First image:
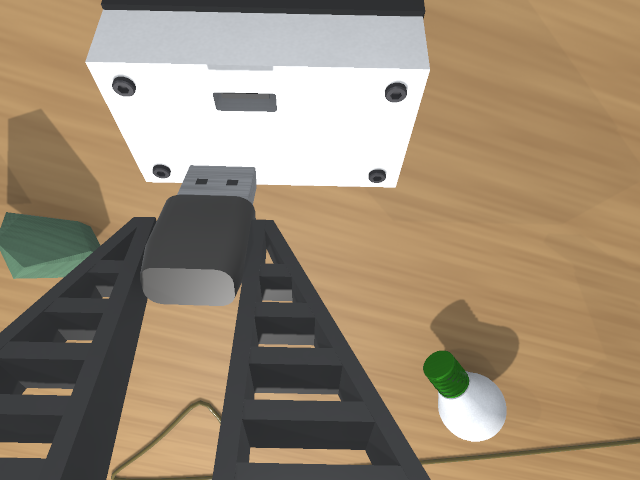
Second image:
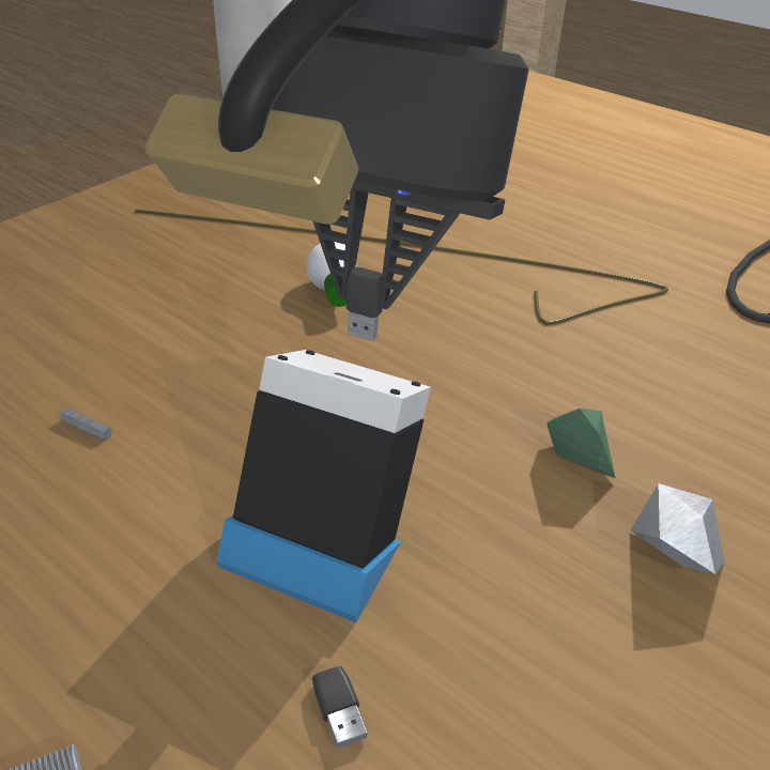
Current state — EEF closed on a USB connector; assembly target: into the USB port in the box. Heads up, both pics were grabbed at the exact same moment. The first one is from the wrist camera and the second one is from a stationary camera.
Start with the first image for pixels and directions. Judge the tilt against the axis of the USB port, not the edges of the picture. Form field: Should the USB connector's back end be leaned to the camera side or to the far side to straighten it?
The back end should be leaned 22° to the far side.

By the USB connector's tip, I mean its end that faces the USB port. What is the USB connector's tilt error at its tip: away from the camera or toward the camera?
The tip is off by 22° away from the camera.

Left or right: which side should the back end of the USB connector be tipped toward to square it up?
Right
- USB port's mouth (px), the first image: (245, 102)
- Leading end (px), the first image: (223, 176)
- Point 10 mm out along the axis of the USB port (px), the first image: (241, 140)
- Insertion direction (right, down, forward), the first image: [0.02, -0.88, 0.47]
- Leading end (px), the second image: (362, 335)
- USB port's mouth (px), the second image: (348, 376)
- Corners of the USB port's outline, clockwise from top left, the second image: (332, 373), (337, 372), (363, 380), (359, 381)
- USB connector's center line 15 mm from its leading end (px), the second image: (364, 304)
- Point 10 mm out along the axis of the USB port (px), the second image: (353, 354)
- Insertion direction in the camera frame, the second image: [-0.22, 0.95, 0.22]
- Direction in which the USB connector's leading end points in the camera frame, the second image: [-0.08, 0.82, 0.57]
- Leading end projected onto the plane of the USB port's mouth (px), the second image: (352, 378)
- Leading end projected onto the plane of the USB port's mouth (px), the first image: (233, 100)

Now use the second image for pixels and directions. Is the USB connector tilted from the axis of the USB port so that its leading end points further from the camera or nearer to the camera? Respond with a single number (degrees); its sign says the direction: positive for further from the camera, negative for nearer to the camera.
22

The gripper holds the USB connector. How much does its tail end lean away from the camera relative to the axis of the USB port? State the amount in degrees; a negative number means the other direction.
-22
